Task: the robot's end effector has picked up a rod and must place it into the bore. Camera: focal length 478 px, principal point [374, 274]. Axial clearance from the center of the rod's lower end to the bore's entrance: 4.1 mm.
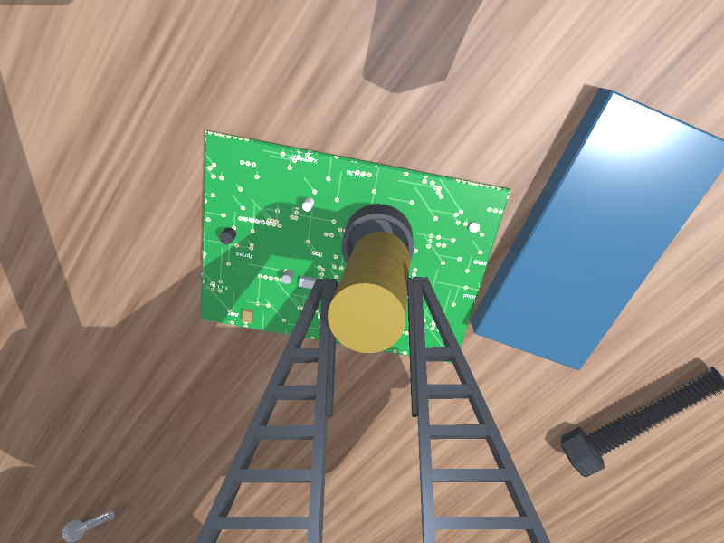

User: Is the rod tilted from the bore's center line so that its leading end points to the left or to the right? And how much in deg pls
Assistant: Right, 3°
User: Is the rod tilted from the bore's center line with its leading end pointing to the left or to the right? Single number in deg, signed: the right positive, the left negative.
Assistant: 3
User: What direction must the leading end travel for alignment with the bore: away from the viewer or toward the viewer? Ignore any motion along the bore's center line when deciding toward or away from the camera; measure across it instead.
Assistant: Toward
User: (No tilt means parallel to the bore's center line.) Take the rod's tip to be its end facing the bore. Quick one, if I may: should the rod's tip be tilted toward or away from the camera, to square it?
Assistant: Toward
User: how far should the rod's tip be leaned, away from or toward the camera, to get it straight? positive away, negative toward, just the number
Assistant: -4°
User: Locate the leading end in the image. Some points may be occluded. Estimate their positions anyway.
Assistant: [380, 259]
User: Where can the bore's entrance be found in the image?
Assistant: [377, 248]
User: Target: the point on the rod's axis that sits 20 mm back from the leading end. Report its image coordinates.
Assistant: [374, 284]
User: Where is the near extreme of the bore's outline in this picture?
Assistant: [379, 220]
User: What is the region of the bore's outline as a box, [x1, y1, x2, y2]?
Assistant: [347, 220, 407, 275]
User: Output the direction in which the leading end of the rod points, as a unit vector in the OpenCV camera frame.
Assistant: [0.10, -0.37, 0.92]
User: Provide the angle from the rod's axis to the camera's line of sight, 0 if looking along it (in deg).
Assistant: 21°
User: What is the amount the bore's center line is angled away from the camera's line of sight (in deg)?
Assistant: 23°
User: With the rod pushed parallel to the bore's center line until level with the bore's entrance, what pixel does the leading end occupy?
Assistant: [381, 254]
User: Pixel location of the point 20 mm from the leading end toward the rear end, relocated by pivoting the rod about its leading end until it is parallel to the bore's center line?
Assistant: [378, 288]
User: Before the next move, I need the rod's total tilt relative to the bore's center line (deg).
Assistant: 5°
